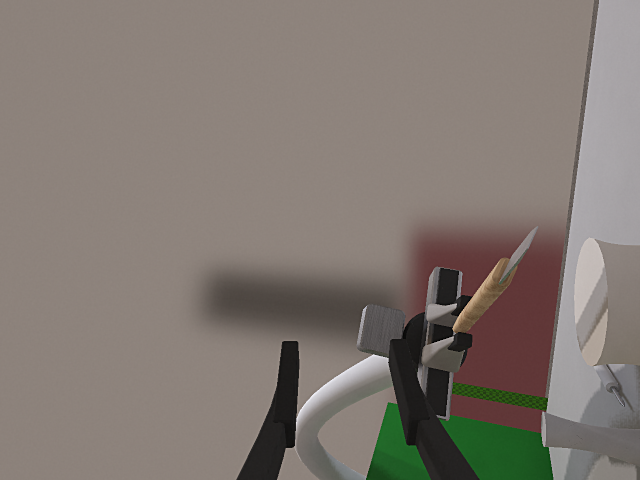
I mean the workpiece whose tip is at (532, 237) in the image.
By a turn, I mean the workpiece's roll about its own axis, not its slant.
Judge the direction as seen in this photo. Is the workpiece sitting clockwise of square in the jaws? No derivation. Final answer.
Yes

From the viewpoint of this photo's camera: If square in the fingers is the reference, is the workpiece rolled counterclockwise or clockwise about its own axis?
Clockwise

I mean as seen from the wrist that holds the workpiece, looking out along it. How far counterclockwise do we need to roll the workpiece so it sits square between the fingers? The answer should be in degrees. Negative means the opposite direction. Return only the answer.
-21
